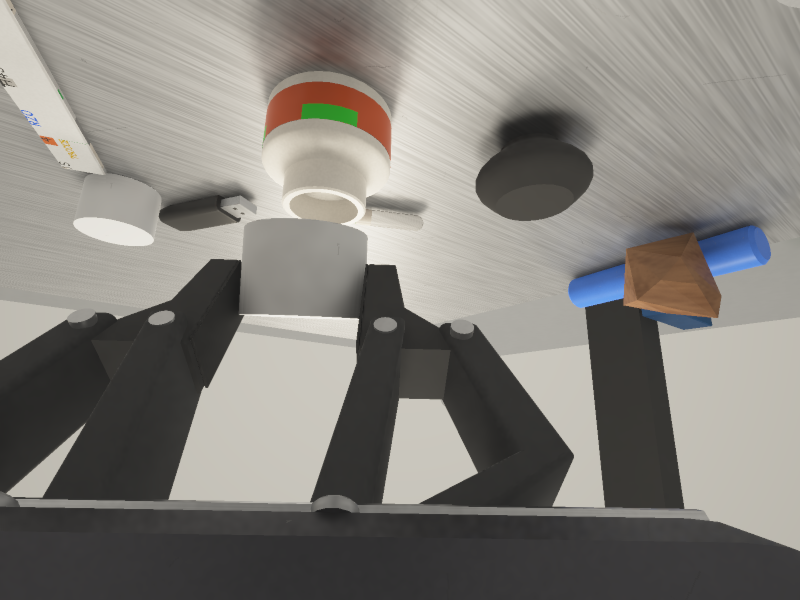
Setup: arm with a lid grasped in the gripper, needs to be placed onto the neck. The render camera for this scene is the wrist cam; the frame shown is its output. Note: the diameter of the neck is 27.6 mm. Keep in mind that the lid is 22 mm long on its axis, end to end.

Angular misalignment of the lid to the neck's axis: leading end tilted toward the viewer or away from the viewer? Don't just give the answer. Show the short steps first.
If it were straight, the lid would be seen about 66° from end-on
It's seen about 78° from end-on
Its back end leans 78 - 66 = 12° away from the viewer, so its leading end points toward the viewer
So: toward

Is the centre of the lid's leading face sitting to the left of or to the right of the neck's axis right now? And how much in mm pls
left, 4.1 mm

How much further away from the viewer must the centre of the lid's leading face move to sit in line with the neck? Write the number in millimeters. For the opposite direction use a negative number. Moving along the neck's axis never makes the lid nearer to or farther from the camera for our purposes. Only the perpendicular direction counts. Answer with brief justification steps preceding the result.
Leading end at [307, 233], neck at [324, 209]
Gap along the axis ≈ 20.4 mm
Pushed straight on, it lands at [313, 165]
Its miss has a component of 42.3 px toward the viewer
Scale that way ≈ 1.66 px/mm
Offset = 42.3 / 1.66 = 25.5 mm
So: 25.5

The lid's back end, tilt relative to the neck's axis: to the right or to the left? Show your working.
Leading end at [307, 233]
20 mm back along its center line: [303, 309]
If it were straight, that would be at [301, 307]
The difference has a component of 2.5 px to the right
At about 4.03 px/mm, that's 2.5 / 4.03 = 0.6 mm
Its back end leans asin(0.6 / 20) = 2° that way, so its leading end points to the left
So: right

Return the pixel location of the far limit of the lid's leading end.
[307, 244]

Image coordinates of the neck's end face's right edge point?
[363, 214]

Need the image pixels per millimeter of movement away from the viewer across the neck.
1.4

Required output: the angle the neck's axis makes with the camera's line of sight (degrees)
63 degrees

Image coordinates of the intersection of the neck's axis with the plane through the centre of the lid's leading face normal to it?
[319, 267]

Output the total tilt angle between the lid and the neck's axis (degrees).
12 degrees
